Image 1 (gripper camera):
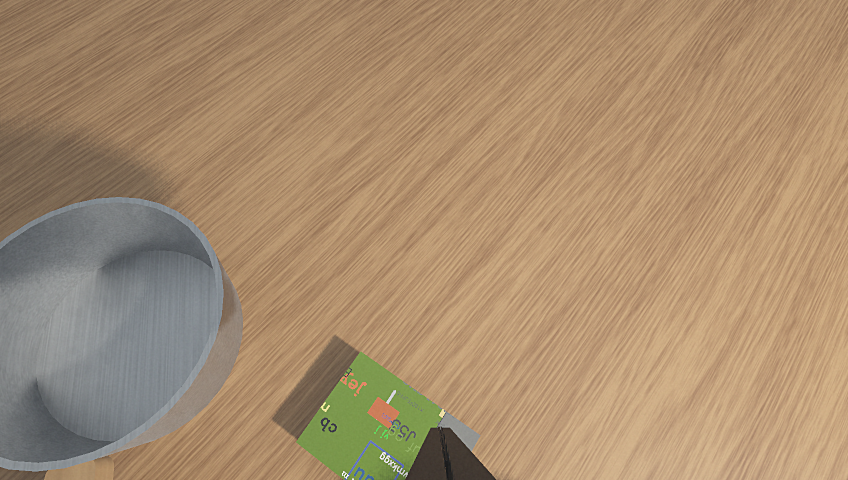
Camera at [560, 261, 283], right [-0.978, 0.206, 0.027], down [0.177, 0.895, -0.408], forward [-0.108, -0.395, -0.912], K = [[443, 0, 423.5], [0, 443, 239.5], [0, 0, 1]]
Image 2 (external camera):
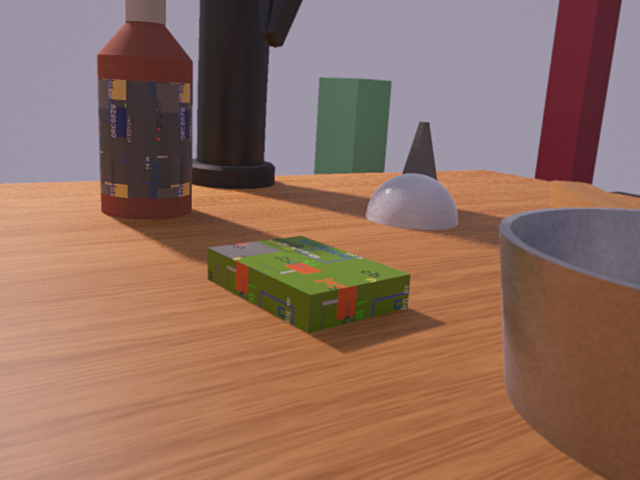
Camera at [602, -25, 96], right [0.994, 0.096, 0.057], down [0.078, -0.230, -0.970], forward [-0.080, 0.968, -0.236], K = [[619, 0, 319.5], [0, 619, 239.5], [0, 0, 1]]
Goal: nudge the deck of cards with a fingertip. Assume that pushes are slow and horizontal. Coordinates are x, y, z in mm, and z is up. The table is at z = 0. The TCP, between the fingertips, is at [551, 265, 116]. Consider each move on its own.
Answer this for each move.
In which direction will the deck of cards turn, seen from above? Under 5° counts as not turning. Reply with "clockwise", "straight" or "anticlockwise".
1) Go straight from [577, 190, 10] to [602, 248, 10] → anticlockwise
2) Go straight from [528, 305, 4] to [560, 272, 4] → straight
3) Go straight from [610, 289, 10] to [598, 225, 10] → clockwise
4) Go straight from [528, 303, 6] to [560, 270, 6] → straight
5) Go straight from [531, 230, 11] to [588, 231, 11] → anticlockwise
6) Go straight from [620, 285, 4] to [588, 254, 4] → clockwise
